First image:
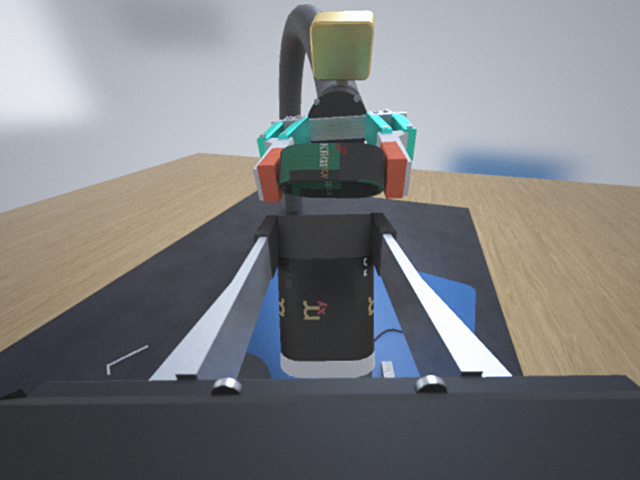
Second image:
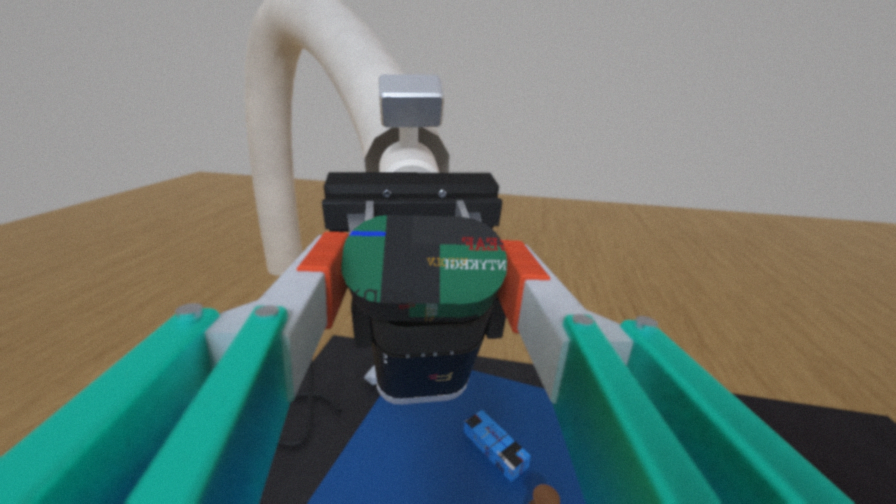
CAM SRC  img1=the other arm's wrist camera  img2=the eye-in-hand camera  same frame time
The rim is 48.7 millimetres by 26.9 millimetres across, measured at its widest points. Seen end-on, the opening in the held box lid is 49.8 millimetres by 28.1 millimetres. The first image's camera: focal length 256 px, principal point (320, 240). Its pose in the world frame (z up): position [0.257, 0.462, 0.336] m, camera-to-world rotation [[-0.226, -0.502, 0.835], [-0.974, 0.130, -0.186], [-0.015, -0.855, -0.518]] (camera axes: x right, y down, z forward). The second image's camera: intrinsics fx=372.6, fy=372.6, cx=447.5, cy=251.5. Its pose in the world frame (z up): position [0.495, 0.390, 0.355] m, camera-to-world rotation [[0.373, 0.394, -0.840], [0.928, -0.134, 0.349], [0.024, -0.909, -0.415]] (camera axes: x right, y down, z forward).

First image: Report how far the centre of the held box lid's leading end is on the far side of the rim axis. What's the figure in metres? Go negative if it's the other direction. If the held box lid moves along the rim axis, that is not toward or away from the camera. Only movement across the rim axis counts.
-0.001
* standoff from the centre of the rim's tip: 0.013 m
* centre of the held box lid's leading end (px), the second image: (424, 279)
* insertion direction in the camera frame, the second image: [-0.10, 0.63, 0.77]
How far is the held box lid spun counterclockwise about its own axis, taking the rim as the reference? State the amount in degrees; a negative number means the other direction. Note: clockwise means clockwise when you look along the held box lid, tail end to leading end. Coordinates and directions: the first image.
-5
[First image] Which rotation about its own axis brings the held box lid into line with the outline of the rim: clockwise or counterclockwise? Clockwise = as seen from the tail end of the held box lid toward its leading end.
counterclockwise
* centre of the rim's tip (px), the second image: (432, 298)
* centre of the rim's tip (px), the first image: (324, 215)
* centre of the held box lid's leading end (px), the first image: (330, 190)
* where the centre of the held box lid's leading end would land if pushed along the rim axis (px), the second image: (423, 297)
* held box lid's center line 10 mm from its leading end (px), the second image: (424, 267)
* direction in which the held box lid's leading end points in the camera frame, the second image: [-0.06, 0.48, 0.87]
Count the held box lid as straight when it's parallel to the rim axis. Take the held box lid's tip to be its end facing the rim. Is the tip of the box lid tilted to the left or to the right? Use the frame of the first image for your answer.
The tip is tilted to the left.
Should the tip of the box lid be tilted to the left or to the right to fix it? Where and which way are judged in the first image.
The tip should be tilted to the right.
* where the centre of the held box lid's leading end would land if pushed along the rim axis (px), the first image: (331, 214)
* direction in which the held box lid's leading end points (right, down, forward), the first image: [-0.04, 0.99, -0.09]
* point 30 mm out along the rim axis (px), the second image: (438, 250)
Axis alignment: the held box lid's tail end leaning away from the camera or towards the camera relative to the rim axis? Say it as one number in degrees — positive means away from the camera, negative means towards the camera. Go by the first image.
+10
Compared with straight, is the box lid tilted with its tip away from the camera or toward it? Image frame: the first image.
It's tilted with its tip toward the camera.
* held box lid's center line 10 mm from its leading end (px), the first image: (331, 171)
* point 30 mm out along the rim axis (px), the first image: (322, 156)
